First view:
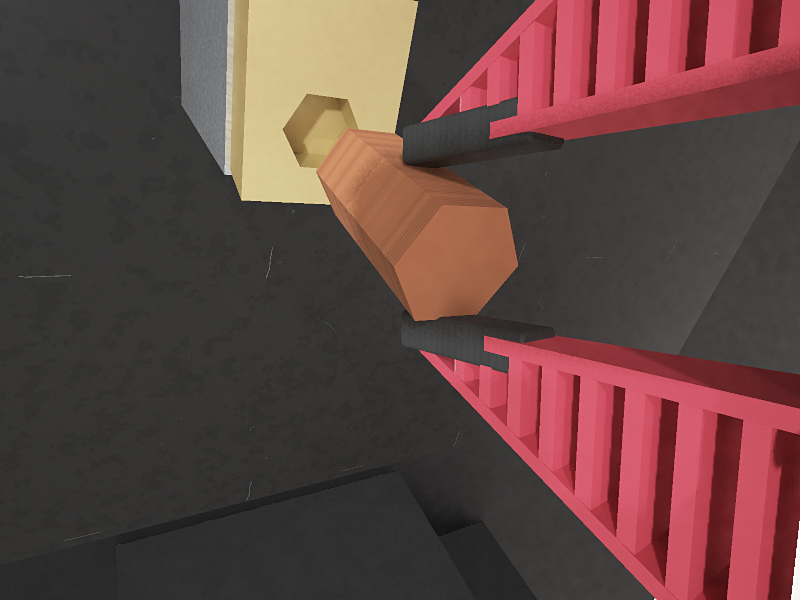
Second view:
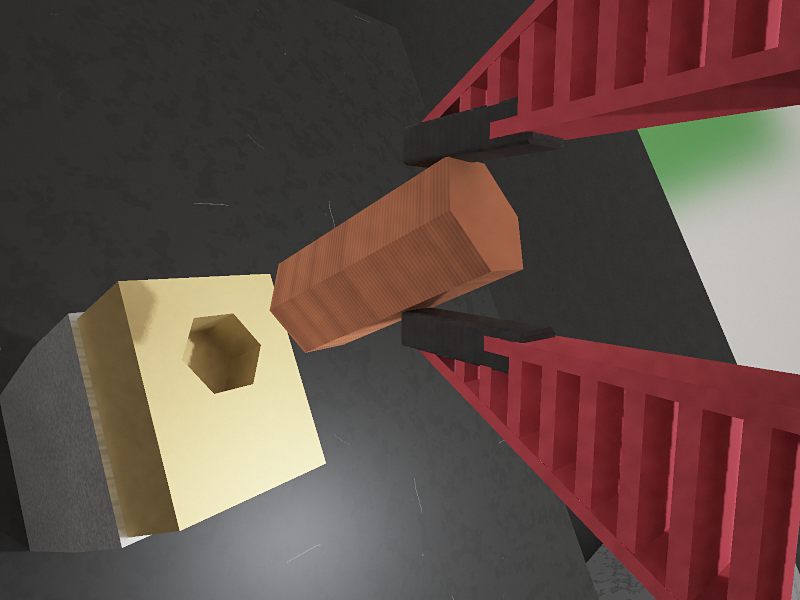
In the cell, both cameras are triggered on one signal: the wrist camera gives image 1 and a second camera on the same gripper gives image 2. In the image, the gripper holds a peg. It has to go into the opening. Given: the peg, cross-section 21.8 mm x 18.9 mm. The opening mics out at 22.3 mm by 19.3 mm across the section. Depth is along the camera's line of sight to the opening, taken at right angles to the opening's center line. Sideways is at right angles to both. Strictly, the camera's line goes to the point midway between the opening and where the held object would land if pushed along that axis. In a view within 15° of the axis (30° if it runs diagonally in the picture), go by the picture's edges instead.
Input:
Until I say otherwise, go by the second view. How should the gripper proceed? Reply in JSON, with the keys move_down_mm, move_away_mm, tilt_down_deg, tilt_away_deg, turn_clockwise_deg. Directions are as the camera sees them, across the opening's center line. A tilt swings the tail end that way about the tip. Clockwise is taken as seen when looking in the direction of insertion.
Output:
{"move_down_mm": 0.0, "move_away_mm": -0.2, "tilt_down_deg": 0, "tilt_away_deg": 0, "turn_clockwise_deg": 0}
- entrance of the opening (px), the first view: (323, 133)
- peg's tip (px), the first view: (364, 174)
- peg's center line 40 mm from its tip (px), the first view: (447, 254)
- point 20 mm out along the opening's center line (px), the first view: (344, 154)
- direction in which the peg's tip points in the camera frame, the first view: [-0.38, -0.51, 0.77]
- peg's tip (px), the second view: (312, 305)
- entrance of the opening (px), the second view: (224, 351)
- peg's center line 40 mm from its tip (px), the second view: (466, 224)
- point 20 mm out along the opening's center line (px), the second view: (269, 327)
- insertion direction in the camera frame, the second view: [-0.73, 0.34, 0.60]
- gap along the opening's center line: 35.2 mm
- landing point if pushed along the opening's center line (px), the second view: (224, 351)
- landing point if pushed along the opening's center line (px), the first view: (323, 133)
